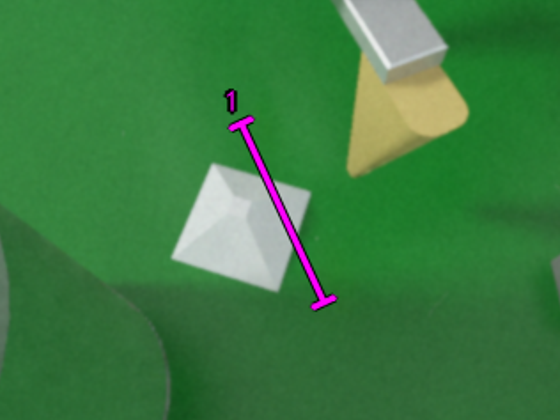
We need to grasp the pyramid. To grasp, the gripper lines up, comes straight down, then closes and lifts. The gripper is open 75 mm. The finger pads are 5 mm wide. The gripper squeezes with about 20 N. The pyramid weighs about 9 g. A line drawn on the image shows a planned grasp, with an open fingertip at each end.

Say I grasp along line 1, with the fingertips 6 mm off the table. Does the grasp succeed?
No
